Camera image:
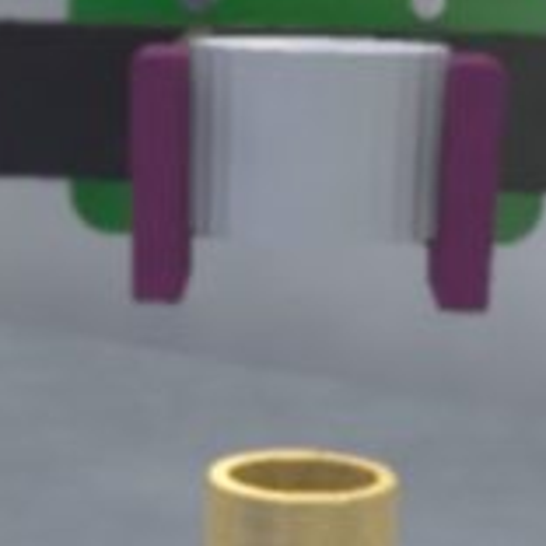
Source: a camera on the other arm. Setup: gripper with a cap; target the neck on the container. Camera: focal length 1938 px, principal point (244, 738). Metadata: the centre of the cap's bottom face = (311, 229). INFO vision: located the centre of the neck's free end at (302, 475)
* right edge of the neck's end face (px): (393, 478)

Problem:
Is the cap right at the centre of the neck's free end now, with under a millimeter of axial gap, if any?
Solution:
no
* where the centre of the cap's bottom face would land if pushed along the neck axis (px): (302, 475)
